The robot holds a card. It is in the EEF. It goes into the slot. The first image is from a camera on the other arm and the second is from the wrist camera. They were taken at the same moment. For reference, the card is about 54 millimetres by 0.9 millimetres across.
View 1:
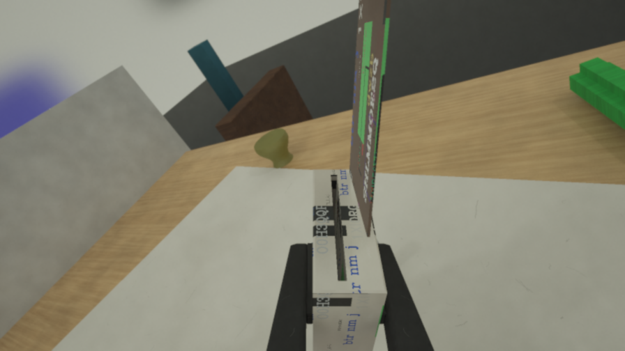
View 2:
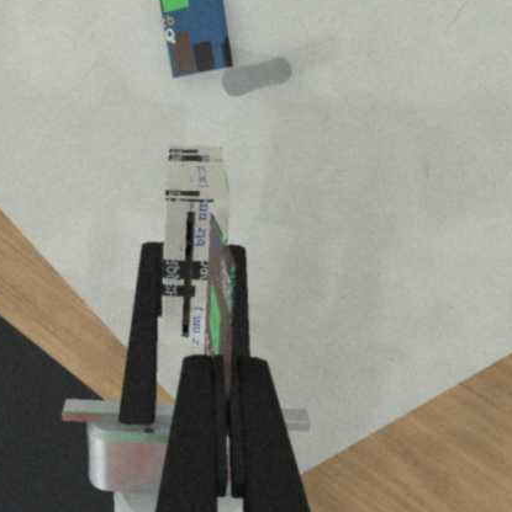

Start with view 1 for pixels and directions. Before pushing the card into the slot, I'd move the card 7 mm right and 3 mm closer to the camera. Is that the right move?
Not yet. That move goes the wrong way. Swing the card's rear end 16° closer to the camera, pivoting on its leading end. Move the card 7 mm left and 3 mm closer to the camera. Then slide it straight in.
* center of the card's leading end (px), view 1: [357, 198]
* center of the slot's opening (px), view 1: [337, 219]
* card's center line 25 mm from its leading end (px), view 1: [361, 135]
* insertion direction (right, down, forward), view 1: [0.00, 0.78, 0.63]
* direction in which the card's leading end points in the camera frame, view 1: [-0.01, 0.92, 0.39]
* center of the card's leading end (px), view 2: [208, 284]
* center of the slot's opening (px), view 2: [188, 277]
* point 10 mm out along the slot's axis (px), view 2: [188, 291]
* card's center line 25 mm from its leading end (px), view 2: [212, 303]
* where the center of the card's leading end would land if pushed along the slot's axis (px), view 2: [207, 273]
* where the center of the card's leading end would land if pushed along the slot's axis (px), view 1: [355, 214]
